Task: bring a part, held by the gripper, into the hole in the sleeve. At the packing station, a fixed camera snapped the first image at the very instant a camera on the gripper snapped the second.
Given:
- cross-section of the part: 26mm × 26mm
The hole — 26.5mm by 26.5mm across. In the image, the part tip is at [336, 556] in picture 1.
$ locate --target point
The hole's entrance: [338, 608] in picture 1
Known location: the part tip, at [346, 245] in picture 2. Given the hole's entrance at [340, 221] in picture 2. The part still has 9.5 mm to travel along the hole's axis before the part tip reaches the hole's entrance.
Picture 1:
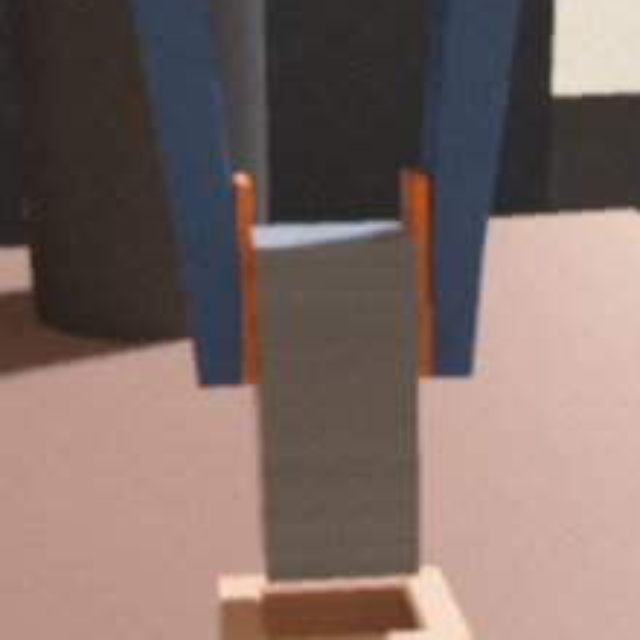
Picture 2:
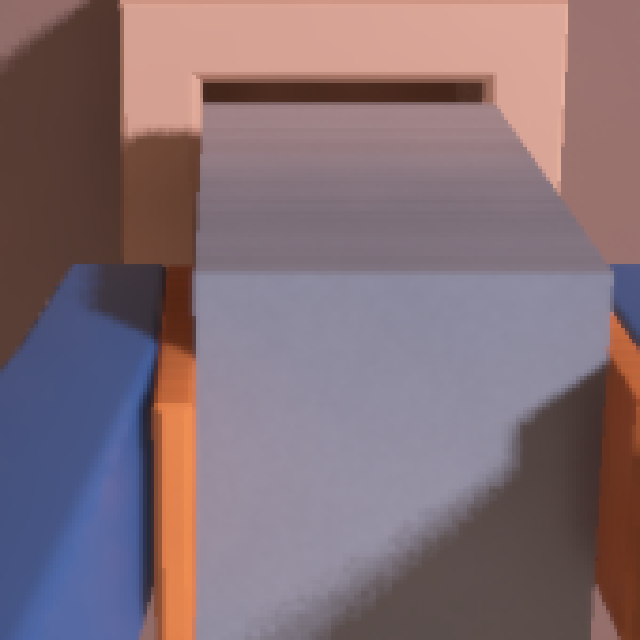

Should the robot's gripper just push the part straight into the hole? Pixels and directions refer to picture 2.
Yes. It's lined up and straight, so guide it straight in.
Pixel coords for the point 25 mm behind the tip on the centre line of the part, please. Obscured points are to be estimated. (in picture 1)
[333, 417]
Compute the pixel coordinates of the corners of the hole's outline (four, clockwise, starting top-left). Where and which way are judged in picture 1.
[259, 588], [402, 580], [423, 629], [266, 638]
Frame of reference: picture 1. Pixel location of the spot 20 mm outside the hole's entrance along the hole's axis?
[335, 498]
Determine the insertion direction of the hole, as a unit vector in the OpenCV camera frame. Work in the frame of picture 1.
[0.02, 0.96, 0.28]
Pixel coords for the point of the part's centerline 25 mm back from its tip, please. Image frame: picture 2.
[365, 325]
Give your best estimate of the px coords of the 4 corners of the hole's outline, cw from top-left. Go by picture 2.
[201, 83], [484, 83], [474, 353], [202, 353]
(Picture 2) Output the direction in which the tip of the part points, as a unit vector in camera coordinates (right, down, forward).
[0.00, -0.30, 0.95]
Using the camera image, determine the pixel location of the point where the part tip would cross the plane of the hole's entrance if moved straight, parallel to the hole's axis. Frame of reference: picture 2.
[340, 220]
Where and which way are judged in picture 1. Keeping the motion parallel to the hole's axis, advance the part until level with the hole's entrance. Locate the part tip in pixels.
[337, 607]
